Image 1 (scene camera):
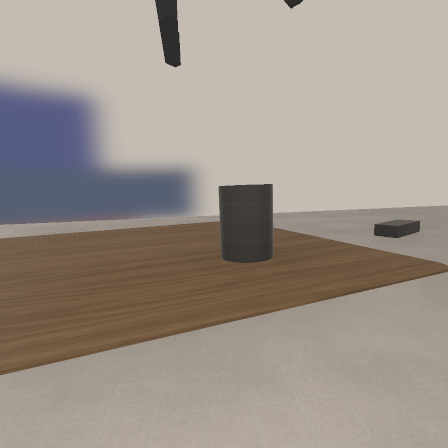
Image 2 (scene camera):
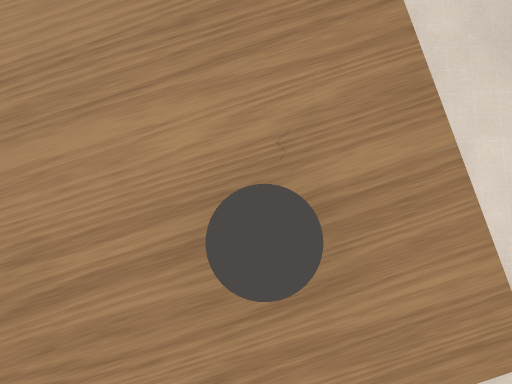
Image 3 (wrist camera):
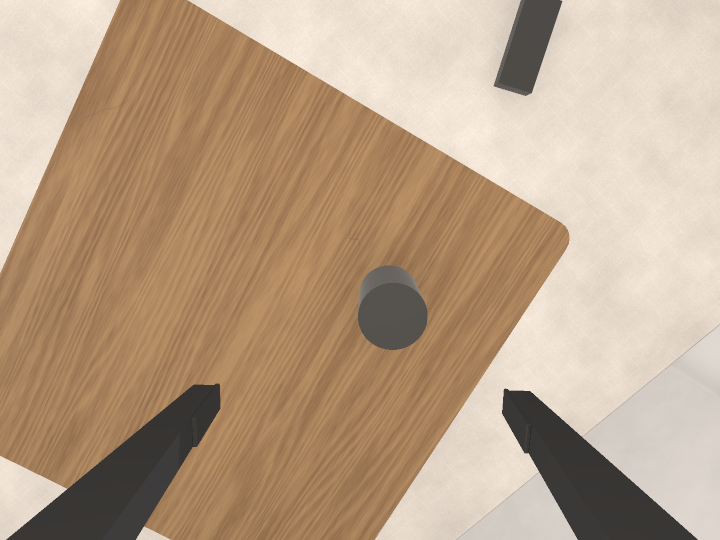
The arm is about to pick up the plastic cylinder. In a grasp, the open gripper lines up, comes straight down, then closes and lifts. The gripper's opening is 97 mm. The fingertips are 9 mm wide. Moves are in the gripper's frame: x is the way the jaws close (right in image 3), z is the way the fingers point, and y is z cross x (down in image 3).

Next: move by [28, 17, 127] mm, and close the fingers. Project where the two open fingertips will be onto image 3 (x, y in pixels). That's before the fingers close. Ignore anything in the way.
[328, 329] and [490, 332]

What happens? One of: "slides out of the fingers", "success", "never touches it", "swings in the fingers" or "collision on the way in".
slides out of the fingers
